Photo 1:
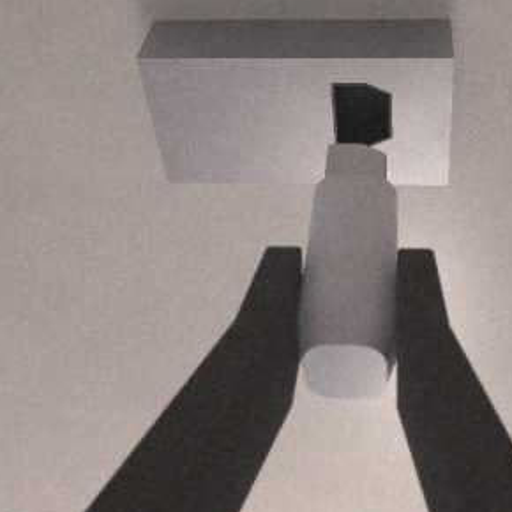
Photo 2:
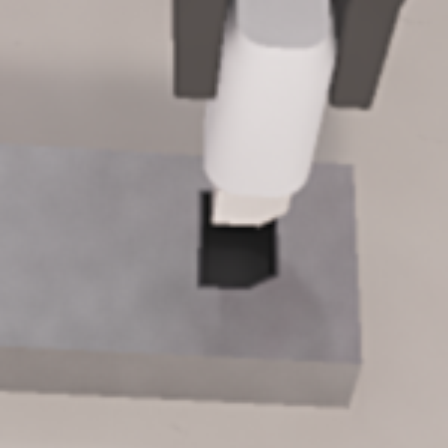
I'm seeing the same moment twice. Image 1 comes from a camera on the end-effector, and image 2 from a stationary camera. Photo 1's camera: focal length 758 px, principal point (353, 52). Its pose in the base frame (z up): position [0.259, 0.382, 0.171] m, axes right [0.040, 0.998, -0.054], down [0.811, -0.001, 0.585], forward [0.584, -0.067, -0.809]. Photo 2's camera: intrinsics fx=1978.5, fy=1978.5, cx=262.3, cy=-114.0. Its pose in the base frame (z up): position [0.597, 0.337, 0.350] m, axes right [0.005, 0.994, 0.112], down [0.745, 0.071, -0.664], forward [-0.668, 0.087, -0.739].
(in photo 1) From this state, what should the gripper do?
It's lined up and straight, so slide it straight in.
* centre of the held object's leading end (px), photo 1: (358, 173)
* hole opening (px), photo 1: (362, 116)
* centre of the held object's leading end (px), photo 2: (249, 179)
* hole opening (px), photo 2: (238, 239)
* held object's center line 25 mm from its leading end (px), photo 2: (264, 101)
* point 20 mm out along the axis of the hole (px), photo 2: (249, 183)
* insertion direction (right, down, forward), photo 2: [-0.11, 0.66, 0.74]
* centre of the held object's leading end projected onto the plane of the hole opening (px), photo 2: (238, 239)
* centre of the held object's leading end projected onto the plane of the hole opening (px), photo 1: (362, 116)
